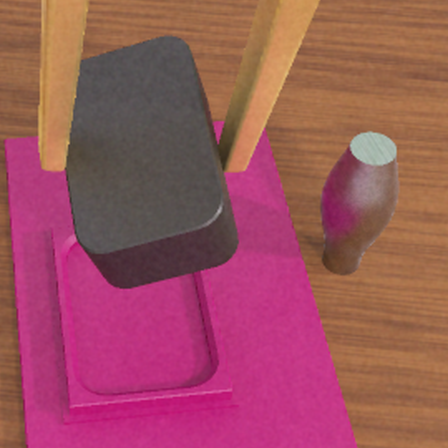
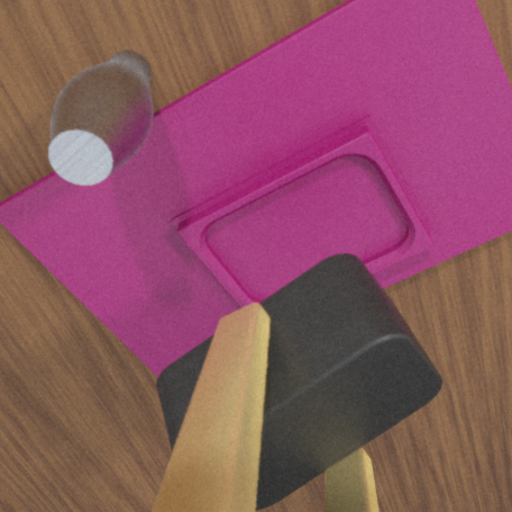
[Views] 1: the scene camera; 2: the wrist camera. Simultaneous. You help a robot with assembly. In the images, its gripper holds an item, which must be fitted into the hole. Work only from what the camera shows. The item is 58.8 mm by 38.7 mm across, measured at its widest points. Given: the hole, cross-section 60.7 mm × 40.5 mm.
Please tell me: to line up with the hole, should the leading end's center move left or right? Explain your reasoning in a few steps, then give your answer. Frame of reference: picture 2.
Leading end at [281, 343], hole at [307, 239]
Gap along the axis ≈ 46.4 mm
Pushed straight in, it lands at [279, 237]
Its miss has a component of 28.3 px left
Scale that way ≈ 3.09 px/mm
Offset = 28.3 / 3.09 = 9.2 mm
=> Right
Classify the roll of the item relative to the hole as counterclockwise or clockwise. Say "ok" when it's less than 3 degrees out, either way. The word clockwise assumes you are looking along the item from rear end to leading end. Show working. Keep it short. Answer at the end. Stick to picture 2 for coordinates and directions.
Across its leading end, its midline runs from [190, 405] to [374, 280]
Matched to the hole, that would run from [190, 404] to [374, 281]
So it's rolled about 0°
=> ok
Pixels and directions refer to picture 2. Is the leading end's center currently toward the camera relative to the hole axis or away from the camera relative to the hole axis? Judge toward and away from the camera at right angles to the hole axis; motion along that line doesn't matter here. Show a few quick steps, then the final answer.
Picture 2: leading end at [281, 343], hole at [307, 239]
Picture 1: leading end at [156, 184], hole at [136, 304]
Let g be the gap along the axis, d the offset away from picture 2's camera, and s the offset to the right in picture 2
s ≈ -9.2 mm
In picture 2 it looks 25.8 mm out along the axis: 0.59 g + 0.81 d + 0.03 s = 25.8
In picture 1 it looks 4.5 mm across the axis (right is positive): -0.95 d - 0.32 s = 4.5
Solving: g = 46.4 mm, d = -1.6 mm
=> Toward
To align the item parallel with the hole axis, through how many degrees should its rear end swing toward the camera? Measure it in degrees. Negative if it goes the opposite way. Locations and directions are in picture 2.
10
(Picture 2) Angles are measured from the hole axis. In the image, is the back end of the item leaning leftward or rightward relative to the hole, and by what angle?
Rightward, 19°
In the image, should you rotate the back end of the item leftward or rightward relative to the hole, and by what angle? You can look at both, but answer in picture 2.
Leftward, 19°
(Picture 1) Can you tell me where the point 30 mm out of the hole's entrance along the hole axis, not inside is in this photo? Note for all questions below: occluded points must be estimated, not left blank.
[138, 243]
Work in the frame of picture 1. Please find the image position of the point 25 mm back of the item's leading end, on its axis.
[134, 140]
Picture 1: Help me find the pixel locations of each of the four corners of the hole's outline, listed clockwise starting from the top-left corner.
[64, 235], [185, 224], [217, 379], [81, 393]
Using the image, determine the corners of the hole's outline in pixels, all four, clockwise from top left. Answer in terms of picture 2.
[194, 236], [363, 149], [418, 243], [260, 316]
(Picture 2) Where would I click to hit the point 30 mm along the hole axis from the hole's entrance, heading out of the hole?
[313, 302]
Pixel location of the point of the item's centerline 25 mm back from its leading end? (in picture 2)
[319, 430]
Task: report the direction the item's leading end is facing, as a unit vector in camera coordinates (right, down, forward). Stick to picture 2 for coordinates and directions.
[-0.36, -0.60, 0.72]
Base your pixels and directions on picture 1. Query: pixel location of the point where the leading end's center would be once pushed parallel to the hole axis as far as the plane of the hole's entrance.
[151, 283]
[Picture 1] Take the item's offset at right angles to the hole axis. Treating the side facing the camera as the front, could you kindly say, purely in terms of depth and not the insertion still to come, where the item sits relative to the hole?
Behind it
